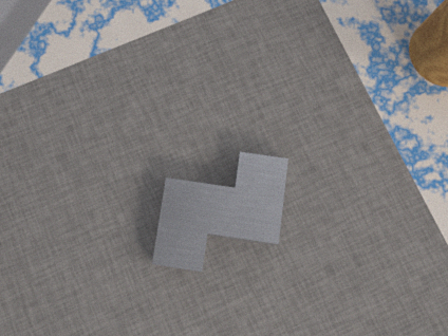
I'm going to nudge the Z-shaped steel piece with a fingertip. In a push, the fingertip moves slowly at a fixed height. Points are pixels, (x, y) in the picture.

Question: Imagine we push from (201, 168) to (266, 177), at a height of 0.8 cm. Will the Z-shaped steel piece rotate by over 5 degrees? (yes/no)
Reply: yes
